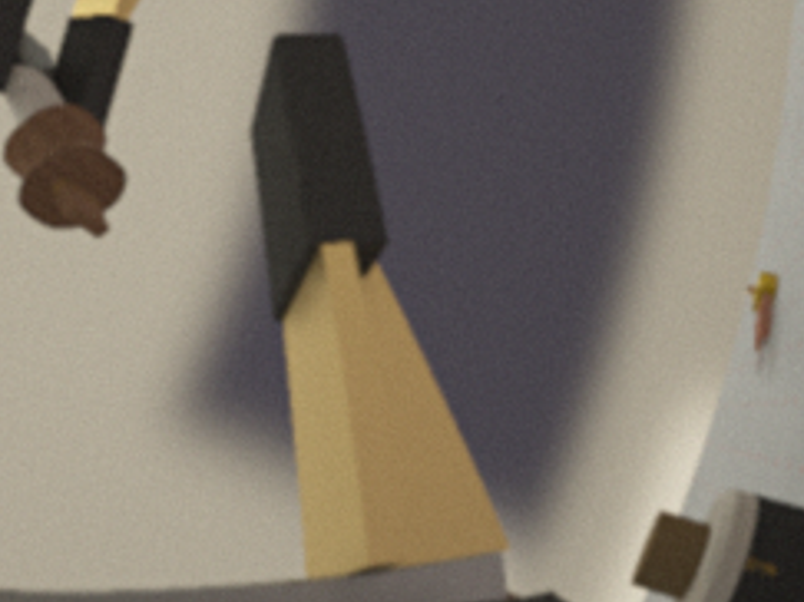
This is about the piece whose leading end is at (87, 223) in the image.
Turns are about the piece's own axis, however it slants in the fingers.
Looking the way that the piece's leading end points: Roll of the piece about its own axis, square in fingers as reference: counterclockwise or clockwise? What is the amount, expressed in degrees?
18.8 deg counterclockwise
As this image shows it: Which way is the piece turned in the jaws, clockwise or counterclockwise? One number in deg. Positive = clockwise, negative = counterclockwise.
+18.8
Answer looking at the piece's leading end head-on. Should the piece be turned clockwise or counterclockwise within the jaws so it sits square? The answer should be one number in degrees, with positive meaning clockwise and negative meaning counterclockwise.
-18.8
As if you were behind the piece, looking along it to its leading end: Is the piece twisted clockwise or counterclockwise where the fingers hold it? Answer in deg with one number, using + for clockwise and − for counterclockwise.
-18.8
